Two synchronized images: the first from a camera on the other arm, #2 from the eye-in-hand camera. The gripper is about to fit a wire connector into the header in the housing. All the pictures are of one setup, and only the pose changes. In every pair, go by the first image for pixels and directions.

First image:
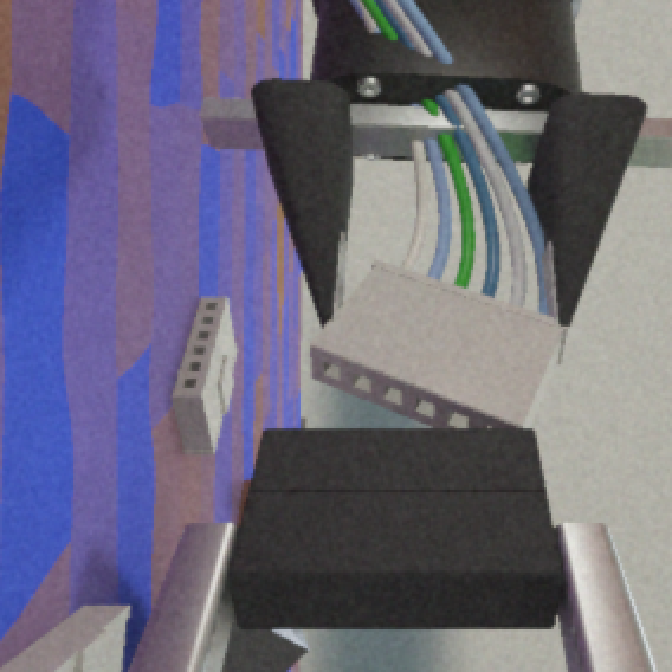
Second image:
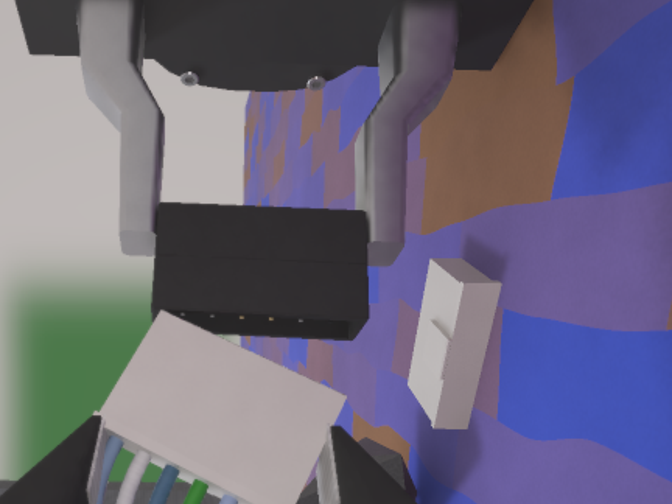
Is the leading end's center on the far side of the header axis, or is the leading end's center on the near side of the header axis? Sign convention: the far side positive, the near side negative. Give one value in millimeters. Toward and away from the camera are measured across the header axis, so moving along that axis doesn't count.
-2.8
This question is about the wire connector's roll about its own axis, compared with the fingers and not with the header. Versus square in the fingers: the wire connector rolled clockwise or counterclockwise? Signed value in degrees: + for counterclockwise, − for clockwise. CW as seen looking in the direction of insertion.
-1
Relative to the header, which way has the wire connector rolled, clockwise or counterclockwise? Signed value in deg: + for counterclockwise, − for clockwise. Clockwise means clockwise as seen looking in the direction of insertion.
3
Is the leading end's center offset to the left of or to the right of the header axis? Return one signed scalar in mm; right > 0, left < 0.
1.3
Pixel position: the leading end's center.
[408, 401]

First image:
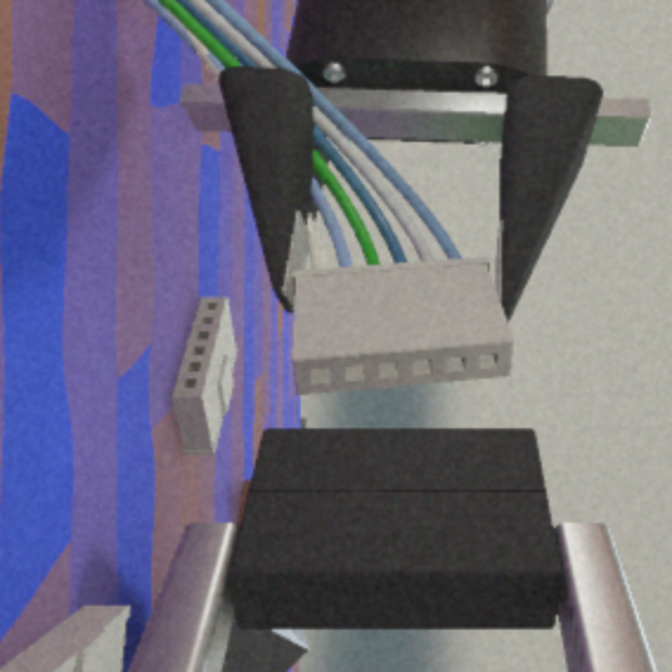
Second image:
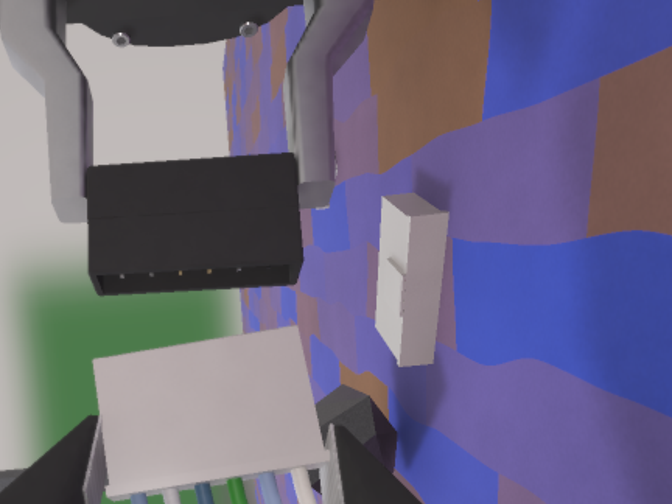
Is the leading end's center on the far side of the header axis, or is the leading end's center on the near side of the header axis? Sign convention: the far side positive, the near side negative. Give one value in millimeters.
-3.1
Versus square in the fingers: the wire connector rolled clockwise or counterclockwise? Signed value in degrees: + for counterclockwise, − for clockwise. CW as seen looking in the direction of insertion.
0
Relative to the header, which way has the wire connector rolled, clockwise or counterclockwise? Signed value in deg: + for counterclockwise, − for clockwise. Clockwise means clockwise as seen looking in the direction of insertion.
0
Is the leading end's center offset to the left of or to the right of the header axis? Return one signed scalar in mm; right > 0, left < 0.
0.6
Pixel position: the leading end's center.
[405, 368]
